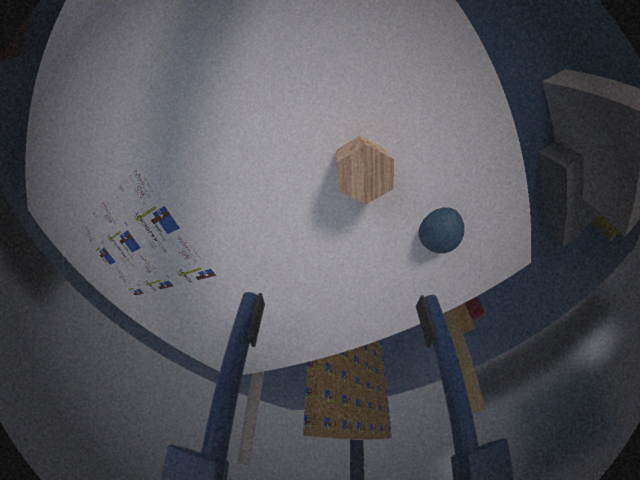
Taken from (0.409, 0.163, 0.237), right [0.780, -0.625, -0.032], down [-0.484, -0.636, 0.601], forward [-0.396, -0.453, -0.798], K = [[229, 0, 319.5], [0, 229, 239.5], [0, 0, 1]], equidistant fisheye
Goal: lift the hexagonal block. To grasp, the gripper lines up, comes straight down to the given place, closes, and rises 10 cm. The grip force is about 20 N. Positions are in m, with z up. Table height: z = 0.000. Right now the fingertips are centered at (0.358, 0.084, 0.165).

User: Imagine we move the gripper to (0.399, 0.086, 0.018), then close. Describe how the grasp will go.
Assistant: It's held firmly, and lifts cleanly.

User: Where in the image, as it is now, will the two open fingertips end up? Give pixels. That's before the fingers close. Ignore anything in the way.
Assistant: (327, 159) and (407, 164)
